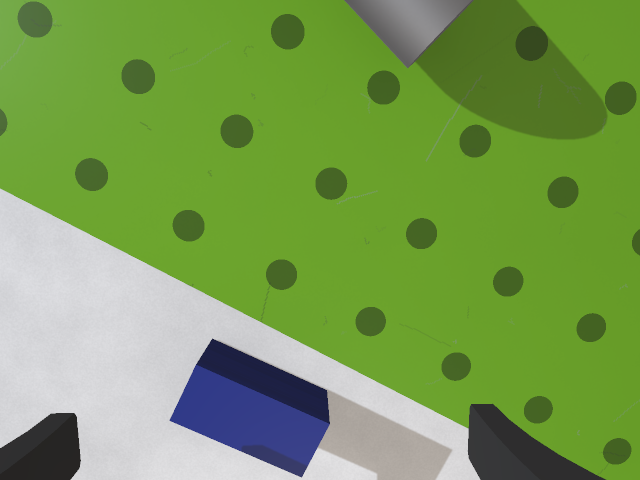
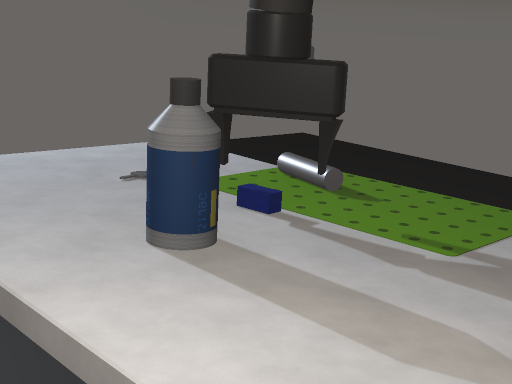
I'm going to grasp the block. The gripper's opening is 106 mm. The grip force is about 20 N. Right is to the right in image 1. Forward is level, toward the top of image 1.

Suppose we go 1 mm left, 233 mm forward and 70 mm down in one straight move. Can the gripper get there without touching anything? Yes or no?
No
